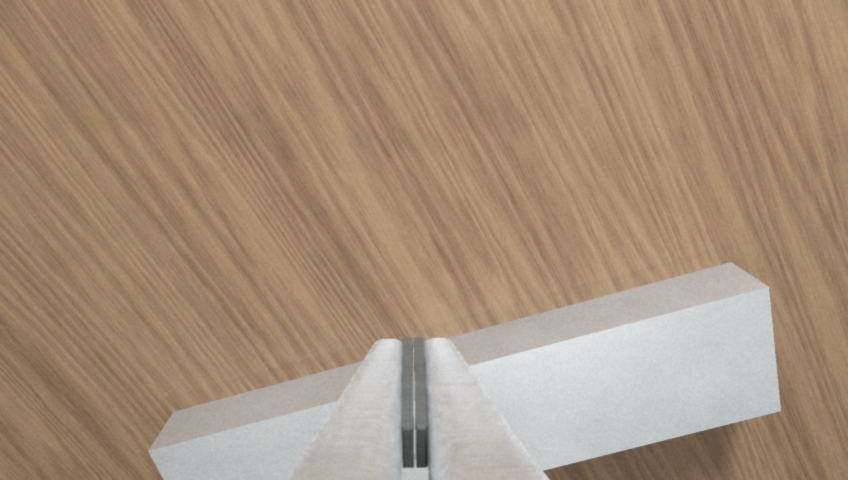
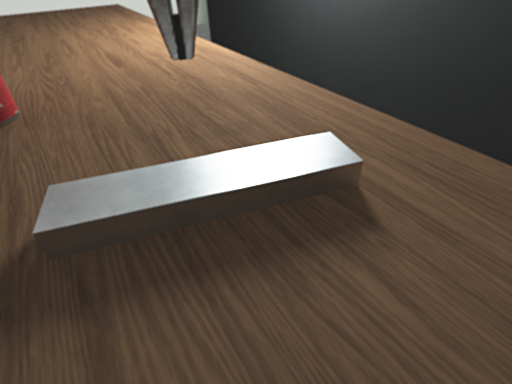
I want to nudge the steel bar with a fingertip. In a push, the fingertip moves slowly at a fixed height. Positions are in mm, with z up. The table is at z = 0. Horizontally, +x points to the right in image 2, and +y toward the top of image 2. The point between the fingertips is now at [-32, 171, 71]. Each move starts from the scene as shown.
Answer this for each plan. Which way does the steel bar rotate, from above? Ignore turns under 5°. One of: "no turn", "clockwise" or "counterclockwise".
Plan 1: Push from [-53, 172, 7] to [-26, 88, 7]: counterclockwise
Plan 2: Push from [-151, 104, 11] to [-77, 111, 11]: no turn
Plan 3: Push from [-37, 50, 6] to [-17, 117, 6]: clockwise
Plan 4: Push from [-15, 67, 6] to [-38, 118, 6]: clockwise
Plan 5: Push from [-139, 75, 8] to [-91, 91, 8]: no turn
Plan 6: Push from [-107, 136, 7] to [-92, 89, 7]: counterclockwise
